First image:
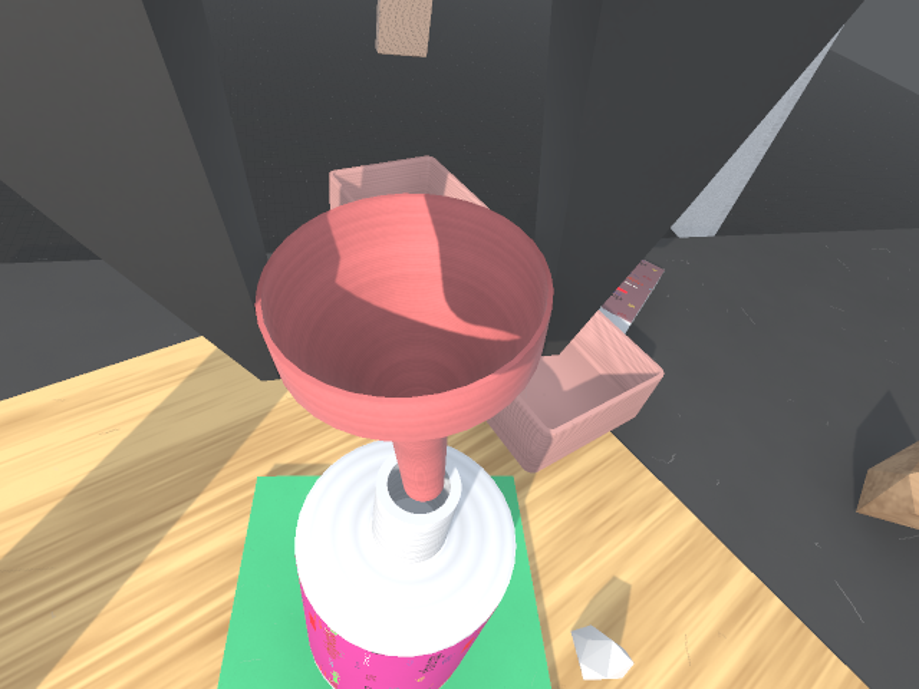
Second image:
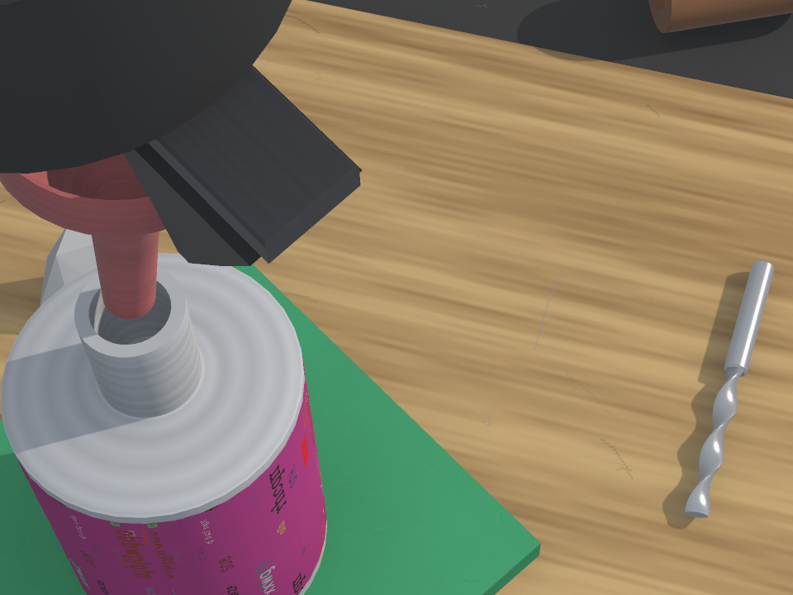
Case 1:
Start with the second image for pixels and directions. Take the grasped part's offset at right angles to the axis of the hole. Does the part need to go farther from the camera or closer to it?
Closer to the camera, by 1 mm.
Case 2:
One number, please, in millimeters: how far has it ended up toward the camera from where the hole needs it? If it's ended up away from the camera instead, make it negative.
-1 mm
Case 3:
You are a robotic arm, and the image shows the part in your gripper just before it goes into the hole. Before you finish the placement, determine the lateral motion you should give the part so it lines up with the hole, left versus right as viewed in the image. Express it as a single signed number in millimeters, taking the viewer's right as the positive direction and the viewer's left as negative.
-1 mm
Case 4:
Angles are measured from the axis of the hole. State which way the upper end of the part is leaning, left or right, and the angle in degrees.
Right, 7 degrees
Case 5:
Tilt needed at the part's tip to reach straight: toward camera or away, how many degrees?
Toward, 7°
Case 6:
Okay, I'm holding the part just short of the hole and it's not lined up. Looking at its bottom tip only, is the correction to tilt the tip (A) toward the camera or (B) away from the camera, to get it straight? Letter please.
A
